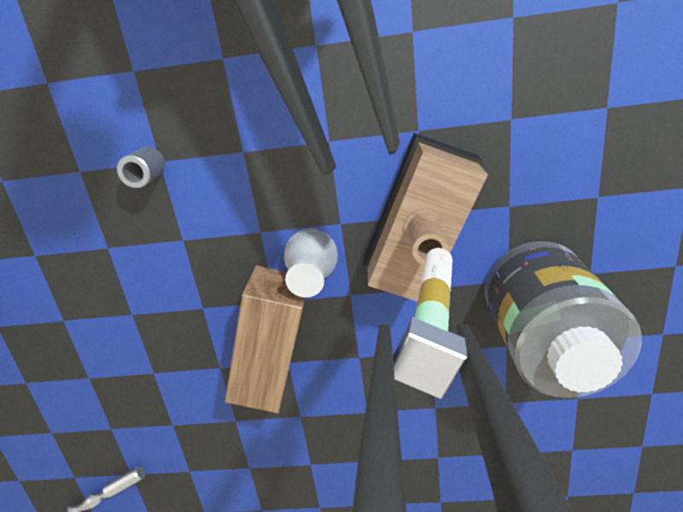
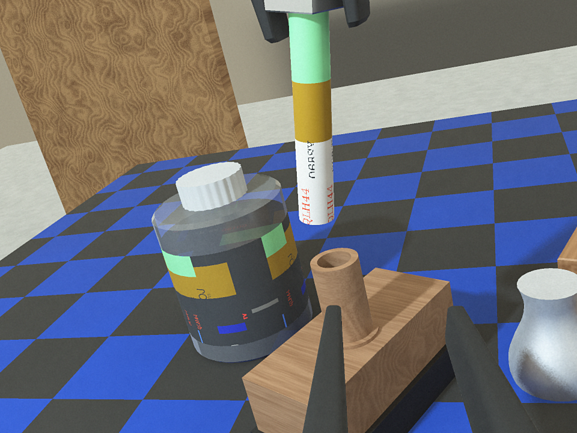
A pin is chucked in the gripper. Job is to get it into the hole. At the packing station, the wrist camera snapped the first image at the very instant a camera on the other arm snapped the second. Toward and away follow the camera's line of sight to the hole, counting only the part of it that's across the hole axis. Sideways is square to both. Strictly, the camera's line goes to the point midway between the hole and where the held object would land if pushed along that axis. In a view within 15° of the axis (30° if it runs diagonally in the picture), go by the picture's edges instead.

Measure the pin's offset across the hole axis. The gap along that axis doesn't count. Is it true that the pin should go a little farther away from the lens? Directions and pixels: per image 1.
Yes

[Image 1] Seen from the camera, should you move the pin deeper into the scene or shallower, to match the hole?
Deeper

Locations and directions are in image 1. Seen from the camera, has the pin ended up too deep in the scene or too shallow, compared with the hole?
Too shallow

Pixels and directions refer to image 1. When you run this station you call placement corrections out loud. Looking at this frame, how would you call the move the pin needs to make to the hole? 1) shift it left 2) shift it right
1

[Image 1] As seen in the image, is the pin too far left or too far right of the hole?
Too far right

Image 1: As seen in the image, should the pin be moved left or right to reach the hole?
Left

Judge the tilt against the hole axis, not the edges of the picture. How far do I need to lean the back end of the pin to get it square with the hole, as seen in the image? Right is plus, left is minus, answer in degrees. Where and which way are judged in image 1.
10°

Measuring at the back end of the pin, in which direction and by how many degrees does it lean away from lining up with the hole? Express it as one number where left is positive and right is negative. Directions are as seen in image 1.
+10°
